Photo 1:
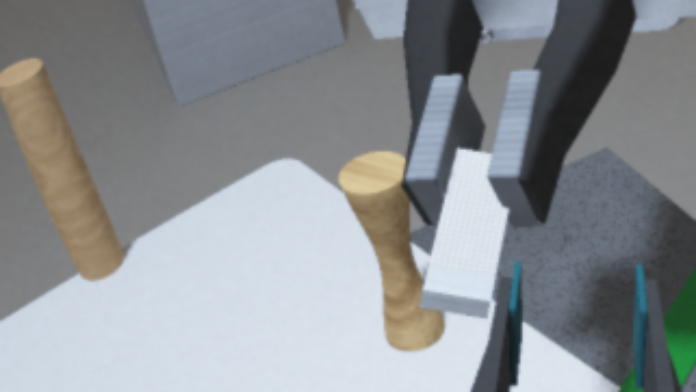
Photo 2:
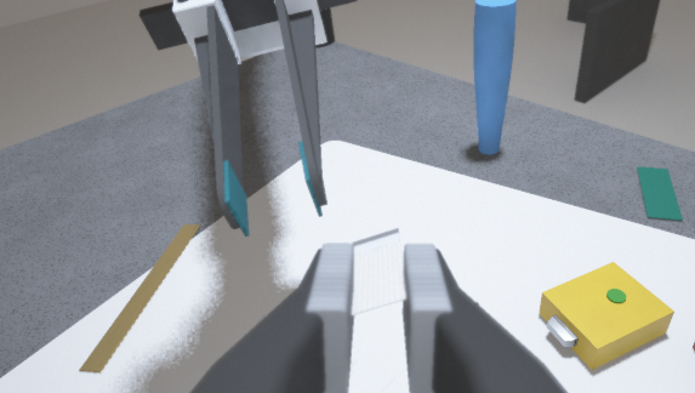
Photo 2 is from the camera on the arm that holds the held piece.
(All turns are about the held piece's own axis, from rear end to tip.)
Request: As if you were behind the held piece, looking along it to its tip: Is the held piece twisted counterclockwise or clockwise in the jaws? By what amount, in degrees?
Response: Counterclockwise, 19°
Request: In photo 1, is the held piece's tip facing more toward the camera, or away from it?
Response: Toward
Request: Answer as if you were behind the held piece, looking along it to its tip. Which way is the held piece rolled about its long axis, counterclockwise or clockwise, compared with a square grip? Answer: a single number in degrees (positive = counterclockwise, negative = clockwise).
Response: 19
